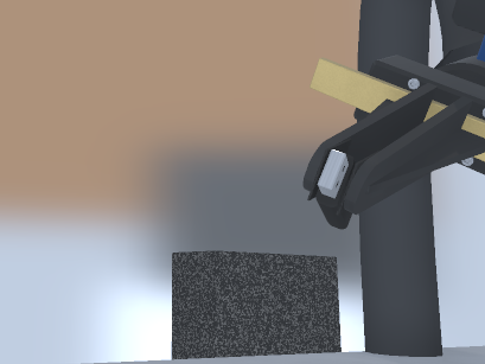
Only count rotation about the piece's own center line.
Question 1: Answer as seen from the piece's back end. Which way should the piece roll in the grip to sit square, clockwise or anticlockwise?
anticlockwise
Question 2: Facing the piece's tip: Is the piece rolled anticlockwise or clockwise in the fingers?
anticlockwise
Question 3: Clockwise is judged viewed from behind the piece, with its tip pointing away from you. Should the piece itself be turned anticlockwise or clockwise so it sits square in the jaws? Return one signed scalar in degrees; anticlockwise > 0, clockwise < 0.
+7
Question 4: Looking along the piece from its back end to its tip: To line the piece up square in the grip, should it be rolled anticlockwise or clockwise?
anticlockwise
